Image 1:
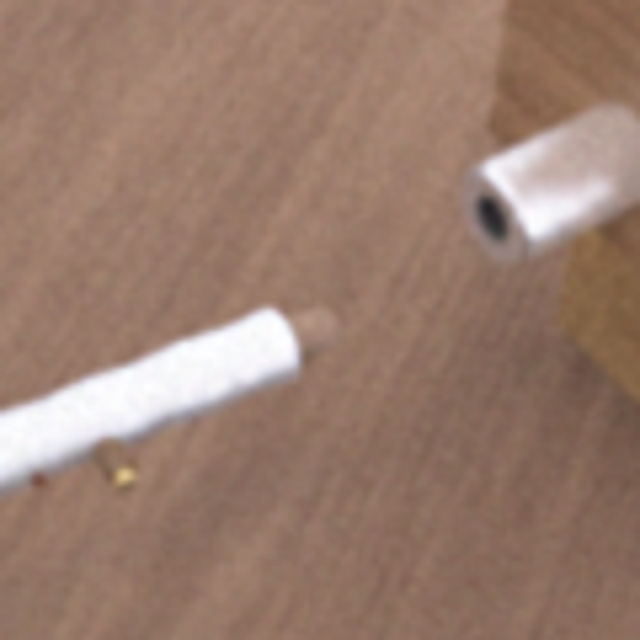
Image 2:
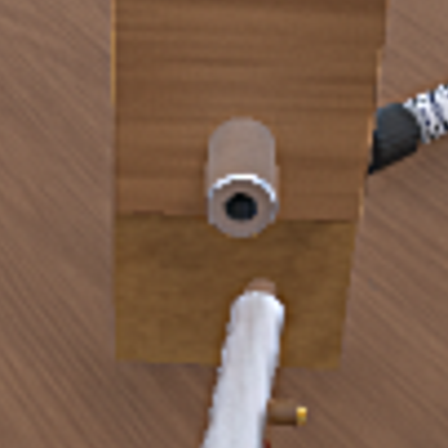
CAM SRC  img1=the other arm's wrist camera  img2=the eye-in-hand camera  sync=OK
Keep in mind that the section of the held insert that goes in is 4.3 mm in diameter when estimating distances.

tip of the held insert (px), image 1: (329, 325)
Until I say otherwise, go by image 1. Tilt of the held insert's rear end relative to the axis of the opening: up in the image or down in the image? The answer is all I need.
up
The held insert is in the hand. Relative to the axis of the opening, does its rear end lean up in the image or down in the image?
up
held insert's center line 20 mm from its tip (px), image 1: (145, 398)
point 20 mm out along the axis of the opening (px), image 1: (335, 299)
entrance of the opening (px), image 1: (492, 219)
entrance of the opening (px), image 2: (241, 207)
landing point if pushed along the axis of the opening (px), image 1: (511, 230)
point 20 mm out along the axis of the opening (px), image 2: (239, 283)
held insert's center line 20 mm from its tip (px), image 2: (245, 379)
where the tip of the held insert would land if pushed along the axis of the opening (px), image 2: (261, 203)
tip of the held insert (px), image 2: (261, 291)
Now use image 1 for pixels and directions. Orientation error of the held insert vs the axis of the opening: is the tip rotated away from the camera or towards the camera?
towards
